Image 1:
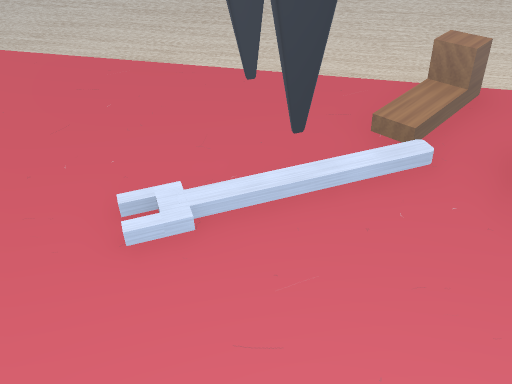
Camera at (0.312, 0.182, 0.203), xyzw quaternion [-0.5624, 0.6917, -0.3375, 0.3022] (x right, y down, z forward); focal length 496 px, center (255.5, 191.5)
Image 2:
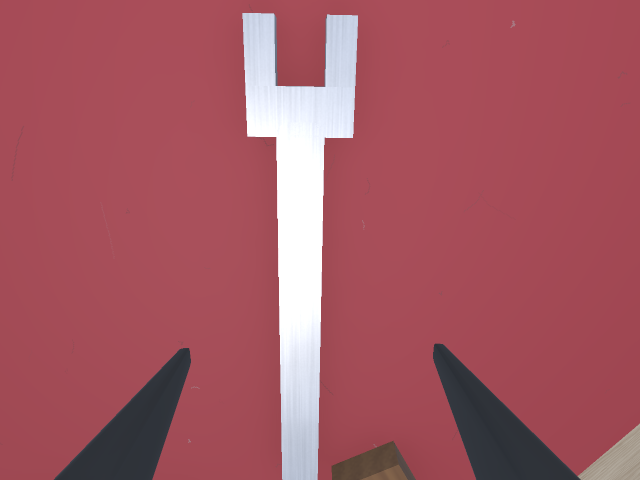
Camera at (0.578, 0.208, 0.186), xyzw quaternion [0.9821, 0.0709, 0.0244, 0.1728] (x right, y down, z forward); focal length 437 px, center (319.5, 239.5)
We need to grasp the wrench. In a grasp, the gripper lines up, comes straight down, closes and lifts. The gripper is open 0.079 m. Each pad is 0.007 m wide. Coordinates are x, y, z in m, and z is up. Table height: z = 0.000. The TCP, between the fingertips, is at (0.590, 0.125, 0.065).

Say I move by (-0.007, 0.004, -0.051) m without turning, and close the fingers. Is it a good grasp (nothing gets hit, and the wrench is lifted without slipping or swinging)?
No.

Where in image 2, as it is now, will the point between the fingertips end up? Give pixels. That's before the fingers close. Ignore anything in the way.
(297, 274)

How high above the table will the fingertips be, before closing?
0.014 m

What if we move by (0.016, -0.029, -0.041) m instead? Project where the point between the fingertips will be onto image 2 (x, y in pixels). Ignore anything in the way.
(338, 358)
